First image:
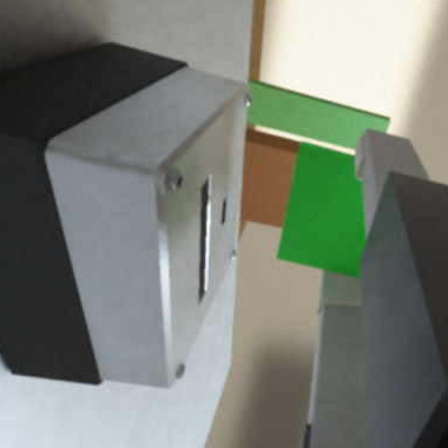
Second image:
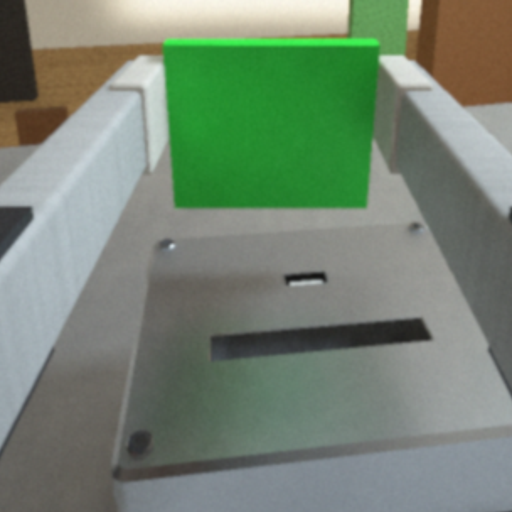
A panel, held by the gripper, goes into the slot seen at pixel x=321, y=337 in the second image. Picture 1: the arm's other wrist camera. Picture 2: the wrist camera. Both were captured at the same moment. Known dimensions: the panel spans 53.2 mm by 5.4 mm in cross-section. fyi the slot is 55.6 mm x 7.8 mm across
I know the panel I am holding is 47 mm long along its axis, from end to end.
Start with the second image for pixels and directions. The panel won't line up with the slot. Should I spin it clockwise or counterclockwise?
Spin it 7° counterclockwise.
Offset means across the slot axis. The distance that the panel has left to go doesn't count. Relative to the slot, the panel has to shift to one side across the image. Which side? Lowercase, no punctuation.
right
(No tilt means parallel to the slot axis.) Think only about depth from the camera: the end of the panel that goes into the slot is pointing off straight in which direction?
Away from the camera
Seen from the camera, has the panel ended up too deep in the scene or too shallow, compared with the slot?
Too deep
